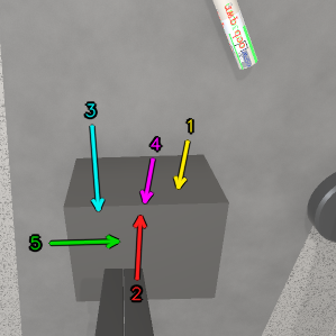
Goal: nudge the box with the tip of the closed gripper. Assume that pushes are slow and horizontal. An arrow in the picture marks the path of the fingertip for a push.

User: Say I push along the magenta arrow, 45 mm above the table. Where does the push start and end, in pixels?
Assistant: From (152, 159) to (145, 201)

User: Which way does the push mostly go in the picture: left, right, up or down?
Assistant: down

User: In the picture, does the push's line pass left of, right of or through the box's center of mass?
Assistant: Through it

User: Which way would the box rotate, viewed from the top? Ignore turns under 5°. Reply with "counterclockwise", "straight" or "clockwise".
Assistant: straight
